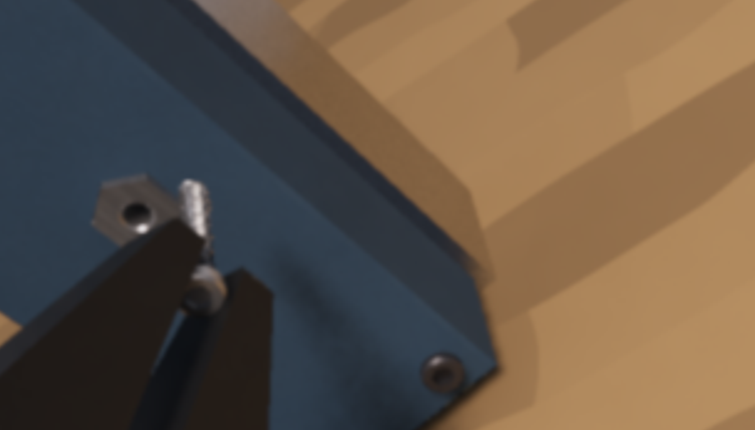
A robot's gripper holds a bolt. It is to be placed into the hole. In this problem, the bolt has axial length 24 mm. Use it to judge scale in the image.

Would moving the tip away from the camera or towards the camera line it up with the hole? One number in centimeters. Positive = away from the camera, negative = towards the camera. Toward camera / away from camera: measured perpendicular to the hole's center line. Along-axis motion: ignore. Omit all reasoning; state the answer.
0.97

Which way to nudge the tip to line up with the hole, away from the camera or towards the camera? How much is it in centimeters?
Away, 0.97 cm

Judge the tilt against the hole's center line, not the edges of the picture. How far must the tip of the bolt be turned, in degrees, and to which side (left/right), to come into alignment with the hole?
3 degrees, right

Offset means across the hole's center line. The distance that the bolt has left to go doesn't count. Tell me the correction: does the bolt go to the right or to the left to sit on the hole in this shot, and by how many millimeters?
To the left, 5.4 millimeters

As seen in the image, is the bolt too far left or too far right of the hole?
Too far right

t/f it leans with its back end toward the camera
true

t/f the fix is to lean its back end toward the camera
false
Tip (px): (193, 192)
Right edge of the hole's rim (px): (152, 218)
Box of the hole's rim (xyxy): [121, 204, 152, 228]
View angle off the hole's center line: 28°
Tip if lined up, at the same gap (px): (129, 263)
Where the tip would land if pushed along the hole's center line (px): (196, 148)
